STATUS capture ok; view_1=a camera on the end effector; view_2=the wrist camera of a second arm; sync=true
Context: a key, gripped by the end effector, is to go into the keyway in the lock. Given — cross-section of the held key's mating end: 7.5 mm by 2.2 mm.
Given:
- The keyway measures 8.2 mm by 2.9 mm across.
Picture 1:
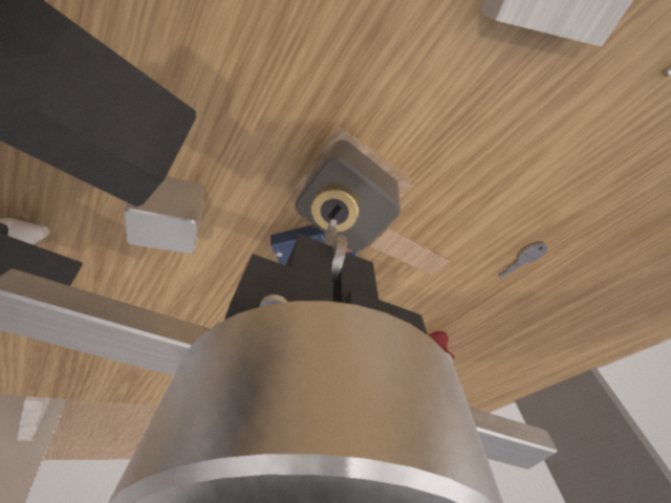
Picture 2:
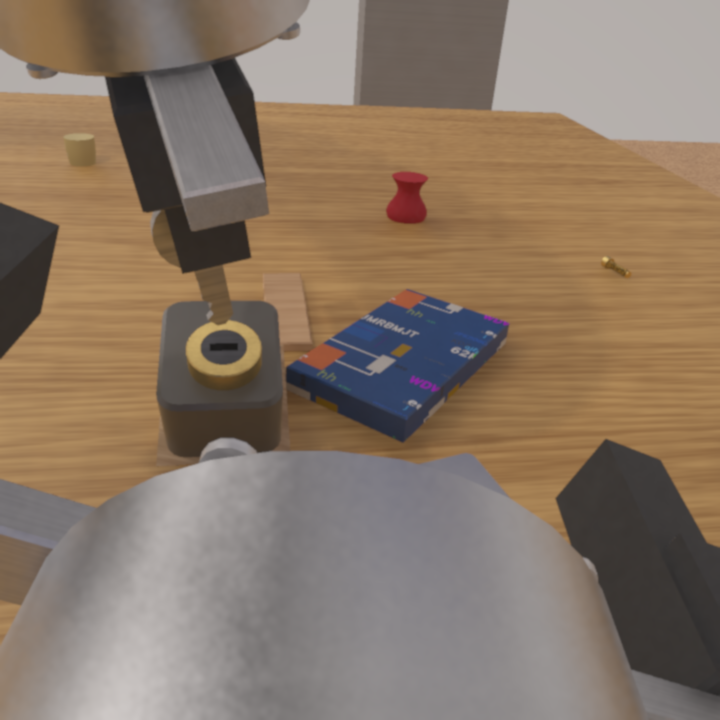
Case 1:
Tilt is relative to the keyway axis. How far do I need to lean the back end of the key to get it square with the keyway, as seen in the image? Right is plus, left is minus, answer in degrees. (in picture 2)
6°
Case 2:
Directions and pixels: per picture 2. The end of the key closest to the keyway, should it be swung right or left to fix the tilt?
It should be swung left.
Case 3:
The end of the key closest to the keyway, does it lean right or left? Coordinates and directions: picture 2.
It leans right.
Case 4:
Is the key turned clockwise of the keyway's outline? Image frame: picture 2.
No.
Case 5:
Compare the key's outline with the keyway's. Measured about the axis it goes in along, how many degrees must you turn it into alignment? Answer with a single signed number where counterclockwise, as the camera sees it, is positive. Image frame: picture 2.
-13 degrees
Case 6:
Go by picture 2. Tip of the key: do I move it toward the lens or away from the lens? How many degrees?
Away from the lens, 4°
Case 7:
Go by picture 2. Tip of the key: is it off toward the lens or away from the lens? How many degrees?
Toward the lens, 4°
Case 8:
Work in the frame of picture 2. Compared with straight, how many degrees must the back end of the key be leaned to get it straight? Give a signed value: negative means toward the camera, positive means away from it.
-4°
